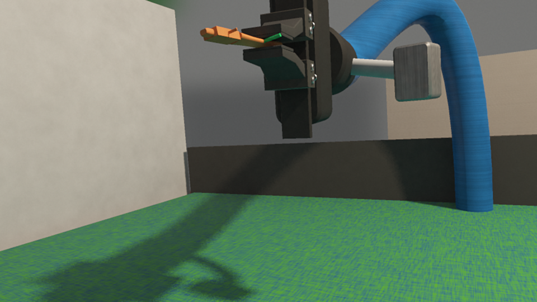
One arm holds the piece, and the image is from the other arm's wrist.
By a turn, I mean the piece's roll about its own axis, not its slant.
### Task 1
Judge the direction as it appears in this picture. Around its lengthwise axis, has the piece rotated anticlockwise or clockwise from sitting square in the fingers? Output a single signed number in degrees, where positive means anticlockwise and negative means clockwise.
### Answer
11
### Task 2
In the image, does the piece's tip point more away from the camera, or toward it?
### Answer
toward
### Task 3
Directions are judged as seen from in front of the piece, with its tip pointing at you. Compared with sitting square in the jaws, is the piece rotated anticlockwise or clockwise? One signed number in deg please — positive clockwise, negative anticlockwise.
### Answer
-11
